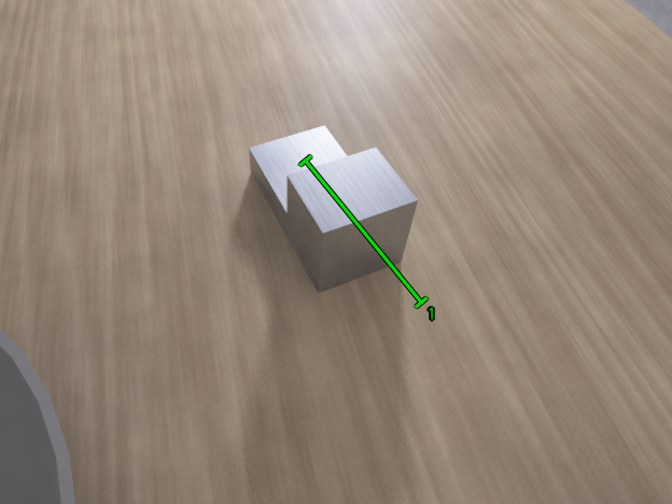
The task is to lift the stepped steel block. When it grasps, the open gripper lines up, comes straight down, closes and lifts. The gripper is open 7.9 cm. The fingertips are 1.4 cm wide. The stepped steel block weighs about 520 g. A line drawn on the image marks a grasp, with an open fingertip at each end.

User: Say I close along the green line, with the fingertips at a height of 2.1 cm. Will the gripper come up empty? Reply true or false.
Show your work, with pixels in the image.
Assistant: Open fingertips: (305, 160) and (421, 302)
Way in: clear.
The fingers overlap it by 1.6 cm from their tips.
Width at the pads: 3.0 cm
Once gripped, the pads press on it head-on.
Weight: about 520 g
Center of mass: (330, 204), 1.3 cm horizontally from the middle of where it's gripped
The pads can hold that.
Answer: false
